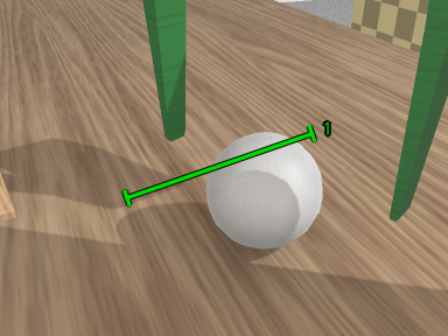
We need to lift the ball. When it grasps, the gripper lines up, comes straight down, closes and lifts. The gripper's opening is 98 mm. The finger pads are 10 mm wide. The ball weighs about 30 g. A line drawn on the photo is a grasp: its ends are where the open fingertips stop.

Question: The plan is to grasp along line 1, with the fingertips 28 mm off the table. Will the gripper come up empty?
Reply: Yes
